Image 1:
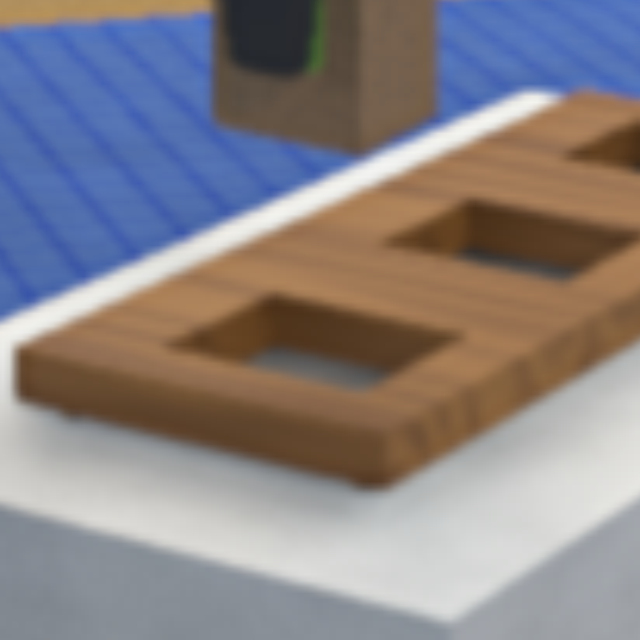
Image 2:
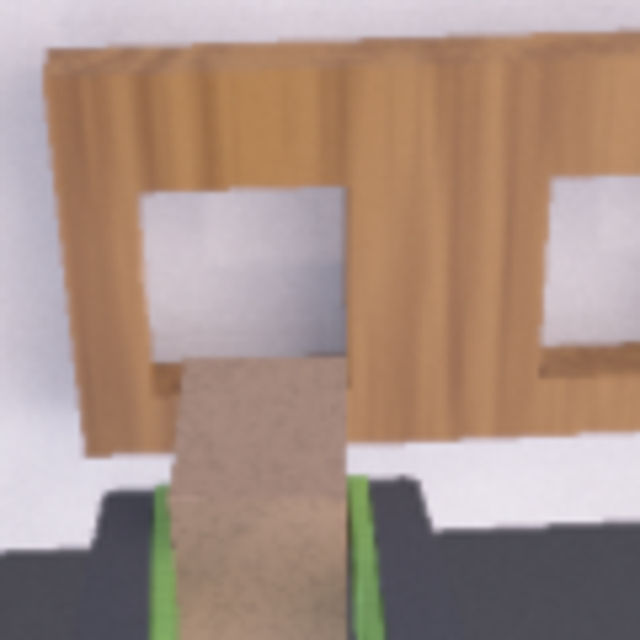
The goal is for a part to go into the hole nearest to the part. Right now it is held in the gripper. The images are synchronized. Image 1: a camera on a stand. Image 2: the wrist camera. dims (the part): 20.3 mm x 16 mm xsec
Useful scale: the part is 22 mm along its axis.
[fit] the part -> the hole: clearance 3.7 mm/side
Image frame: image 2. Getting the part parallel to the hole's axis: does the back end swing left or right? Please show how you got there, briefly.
Leading end at [268, 435]
20 mm back along its center line: [261, 569]
If it were straight, that would be at [274, 565]
The difference has a component of 13.7 px left
At about 10.67 px/mm, that's 13.7 / 10.67 = 1.3 mm
Its back end leans asin(1.3 / 20) = 4° that way, so its leading end points right
Answer: right
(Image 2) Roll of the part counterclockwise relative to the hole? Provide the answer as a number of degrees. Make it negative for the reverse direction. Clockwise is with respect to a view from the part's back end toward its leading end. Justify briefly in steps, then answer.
Across its leading end, its midline runs from [190, 435] to [346, 434]
Matched to the hole, that would run from [190, 435] to [346, 434]
So it's rolled about 0°
Answer: 0
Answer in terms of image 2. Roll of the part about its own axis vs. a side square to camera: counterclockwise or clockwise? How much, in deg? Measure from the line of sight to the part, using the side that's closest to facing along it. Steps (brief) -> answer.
Across its leading end, its midline runs from [190, 435] to [346, 434]
Square to the camera, that would run from [190, 431] to [346, 439]
So it's rolled about 4° counterclockwise
Answer: 4 degrees counterclockwise
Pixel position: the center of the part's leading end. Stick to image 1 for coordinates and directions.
[325, 121]
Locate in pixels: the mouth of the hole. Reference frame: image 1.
[316, 341]
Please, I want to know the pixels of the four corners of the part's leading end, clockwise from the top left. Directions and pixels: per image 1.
[213, 126], [291, 87], [437, 117], [362, 158]
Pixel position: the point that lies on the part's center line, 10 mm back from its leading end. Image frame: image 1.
[324, 39]
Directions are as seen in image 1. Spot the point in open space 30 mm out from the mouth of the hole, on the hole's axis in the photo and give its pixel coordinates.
[317, 94]
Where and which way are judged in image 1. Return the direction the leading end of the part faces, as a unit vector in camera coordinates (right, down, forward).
[-0.01, 0.94, 0.35]
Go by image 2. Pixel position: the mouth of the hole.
[246, 295]
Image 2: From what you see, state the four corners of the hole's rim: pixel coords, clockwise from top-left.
[135, 194], [348, 186], [349, 388], [152, 396]
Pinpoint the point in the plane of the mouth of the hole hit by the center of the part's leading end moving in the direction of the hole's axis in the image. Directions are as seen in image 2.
[261, 294]
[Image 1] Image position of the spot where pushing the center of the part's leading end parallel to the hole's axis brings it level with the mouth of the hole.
[324, 337]
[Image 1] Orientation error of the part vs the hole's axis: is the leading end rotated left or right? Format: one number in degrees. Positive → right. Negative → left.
1
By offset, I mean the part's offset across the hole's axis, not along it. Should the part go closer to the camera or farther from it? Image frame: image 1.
Closer
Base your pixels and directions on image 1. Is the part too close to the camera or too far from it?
Too far
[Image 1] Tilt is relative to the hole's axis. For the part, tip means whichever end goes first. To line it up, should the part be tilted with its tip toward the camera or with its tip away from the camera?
Tilt it 4° with its tip toward the camera.
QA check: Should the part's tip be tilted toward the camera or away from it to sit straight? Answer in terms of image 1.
The tip should be tilted 4° toward the camera.
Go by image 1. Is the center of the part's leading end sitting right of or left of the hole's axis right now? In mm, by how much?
1.0 mm right
